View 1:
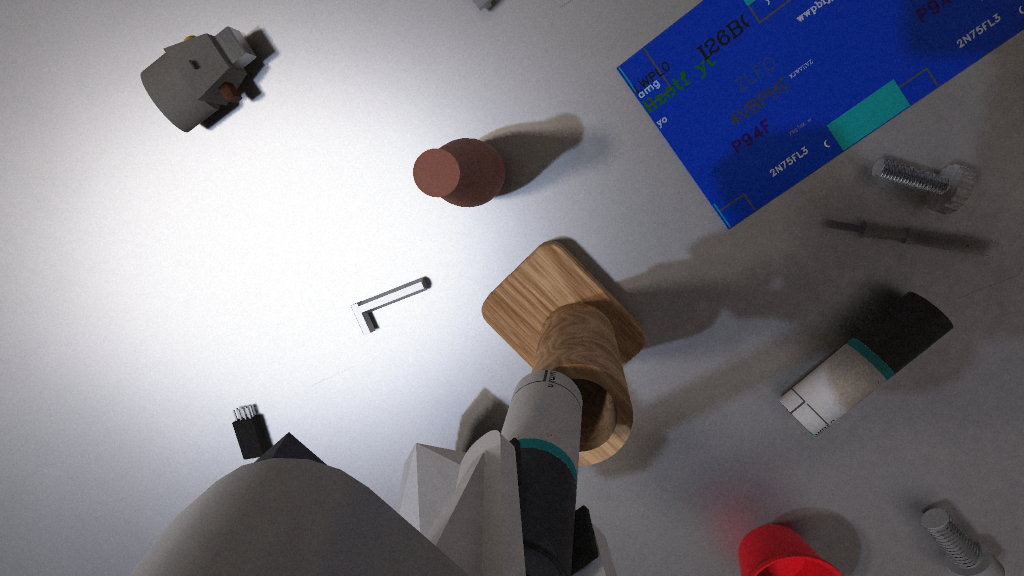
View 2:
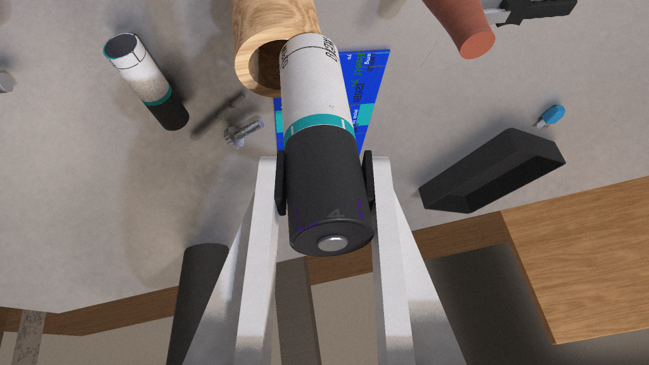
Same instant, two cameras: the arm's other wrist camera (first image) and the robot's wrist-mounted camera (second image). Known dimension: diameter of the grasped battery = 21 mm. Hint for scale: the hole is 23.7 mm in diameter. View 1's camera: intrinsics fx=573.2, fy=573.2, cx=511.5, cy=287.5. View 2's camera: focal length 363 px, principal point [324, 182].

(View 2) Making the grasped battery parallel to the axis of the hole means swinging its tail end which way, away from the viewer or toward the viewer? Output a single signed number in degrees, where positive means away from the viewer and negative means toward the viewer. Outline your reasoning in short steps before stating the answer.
Leading end at [309, 59]
50 mm back along its center line: [323, 174]
If it were straight, that would be at [333, 183]
The difference has a component of 9.0 px toward the viewer
At about 1.67 px/mm, that's 9.0 / 1.67 = 5.4 mm
Its tail end leans asin(5.4 / 50) = 6° that way, so its leading end points away from the viewer
So: +6
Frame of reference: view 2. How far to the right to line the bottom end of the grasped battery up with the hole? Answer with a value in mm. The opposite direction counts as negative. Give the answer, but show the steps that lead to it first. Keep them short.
Leading end at [309, 59], hole at [281, 66]
Gap along the axis ≈ 1.8 mm
Pushed straight in, it lands at [308, 55]
Its miss has a component of 28.1 px to the right
Scale that way ≈ 2.79 px/mm
Offset = 28.1 / 2.79 = 10.1 mm
So: -10.1
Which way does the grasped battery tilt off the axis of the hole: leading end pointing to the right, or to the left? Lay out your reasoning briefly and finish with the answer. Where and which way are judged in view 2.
Leading end at [309, 59]
50 mm back along its center line: [323, 174]
If it were straight, that would be at [333, 183]
The difference has a component of 8.7 px to the left
At about 3.54 px/mm, that's 8.7 / 3.54 = 2.5 mm
Its tail end leans asin(2.5 / 50) = 3° that way, so its leading end points to the right
So: Right
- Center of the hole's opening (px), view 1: [577, 415]
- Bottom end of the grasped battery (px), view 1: [547, 401]
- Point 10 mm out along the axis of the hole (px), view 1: [578, 430]
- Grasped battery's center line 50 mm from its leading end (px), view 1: [526, 512]
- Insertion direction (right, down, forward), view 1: [0.11, -0.20, 0.97]
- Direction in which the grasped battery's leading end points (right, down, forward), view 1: [0.15, -0.30, 0.94]
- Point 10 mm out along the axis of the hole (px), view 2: [284, 87]
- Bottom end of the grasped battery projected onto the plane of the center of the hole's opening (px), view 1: [547, 398]
